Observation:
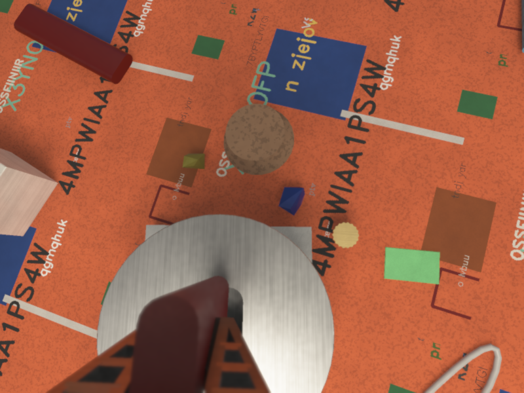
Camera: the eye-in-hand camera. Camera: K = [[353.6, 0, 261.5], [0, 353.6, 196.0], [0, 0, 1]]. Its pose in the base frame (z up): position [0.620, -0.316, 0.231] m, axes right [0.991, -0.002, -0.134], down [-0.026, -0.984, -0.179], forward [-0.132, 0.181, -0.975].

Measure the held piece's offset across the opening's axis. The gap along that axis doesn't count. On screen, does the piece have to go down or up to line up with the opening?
Down
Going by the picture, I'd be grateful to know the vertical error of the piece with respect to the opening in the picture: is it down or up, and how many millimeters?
Up, 8.7 mm
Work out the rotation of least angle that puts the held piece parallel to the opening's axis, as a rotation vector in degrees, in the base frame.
[1, -1, 0]
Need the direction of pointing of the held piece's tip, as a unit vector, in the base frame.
[-0.18, -0.01, -0.98]
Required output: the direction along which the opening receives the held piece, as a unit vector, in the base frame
[-0.16, 0.00, -0.99]
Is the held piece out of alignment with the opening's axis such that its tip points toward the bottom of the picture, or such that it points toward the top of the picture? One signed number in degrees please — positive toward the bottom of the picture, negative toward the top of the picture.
0.6
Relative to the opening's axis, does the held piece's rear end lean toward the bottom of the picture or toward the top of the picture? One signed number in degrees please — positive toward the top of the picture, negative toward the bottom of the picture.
0.6
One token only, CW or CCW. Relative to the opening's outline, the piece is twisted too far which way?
CW
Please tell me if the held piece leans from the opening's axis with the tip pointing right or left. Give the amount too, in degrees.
left, 1.1°
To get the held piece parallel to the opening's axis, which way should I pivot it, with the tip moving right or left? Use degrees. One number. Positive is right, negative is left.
1.1
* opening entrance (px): [228, 319]
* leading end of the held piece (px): [216, 304]
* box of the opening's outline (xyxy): [212, 287, 243, 352]
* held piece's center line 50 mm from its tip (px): [206, 317]
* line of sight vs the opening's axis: 9.7°
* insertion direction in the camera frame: [-0.02, 0.18, 0.98]
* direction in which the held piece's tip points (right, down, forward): [-0.04, 0.19, 0.98]
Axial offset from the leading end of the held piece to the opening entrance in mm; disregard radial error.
Can't tell exactly from nearly end-on: probably 0 to 9 mm. A side view would help.
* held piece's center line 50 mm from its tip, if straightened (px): [203, 318]
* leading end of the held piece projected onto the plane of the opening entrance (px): [216, 303]
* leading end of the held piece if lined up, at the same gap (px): [227, 320]
